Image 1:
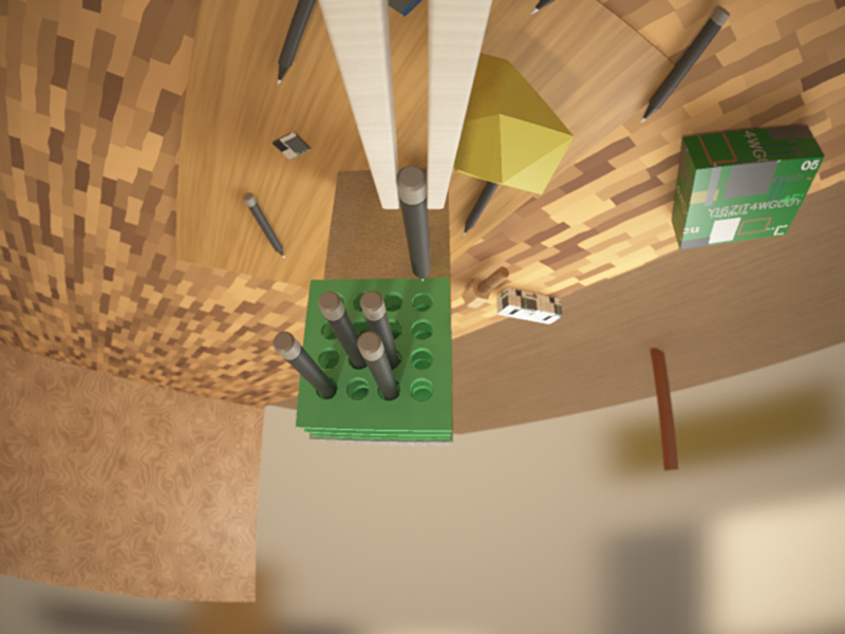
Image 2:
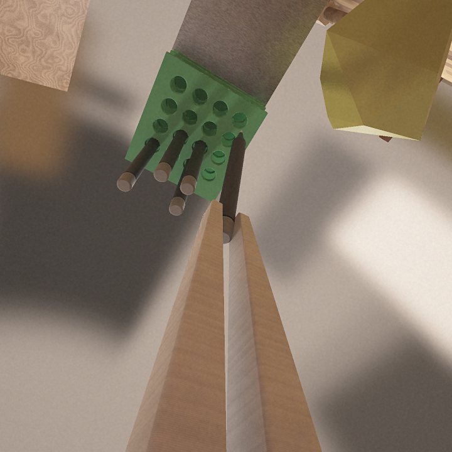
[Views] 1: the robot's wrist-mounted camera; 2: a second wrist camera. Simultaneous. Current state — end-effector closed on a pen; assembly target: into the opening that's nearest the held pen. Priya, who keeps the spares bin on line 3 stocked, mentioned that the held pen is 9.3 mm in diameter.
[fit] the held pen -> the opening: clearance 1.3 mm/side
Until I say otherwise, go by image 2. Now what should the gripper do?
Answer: Tilt the pen's rear end 5.2° to the right and 9.6° toward the top of the picture, pivoting on its leading end. Shift the pen 0.11 cm to the left. Then push it straight in.
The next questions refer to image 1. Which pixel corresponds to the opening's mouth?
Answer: x=422, y=301
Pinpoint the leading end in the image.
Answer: x=422, y=279
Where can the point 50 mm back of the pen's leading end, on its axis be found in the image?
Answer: x=418, y=245
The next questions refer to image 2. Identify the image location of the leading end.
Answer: x=241, y=130
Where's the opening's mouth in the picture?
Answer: x=239, y=120
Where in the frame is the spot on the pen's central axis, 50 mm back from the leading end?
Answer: x=234, y=168
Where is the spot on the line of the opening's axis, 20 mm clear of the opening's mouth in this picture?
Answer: x=239, y=127
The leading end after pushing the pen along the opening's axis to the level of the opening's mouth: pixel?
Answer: x=240, y=121
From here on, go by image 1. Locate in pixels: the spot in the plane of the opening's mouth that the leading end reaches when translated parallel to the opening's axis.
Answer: x=424, y=301
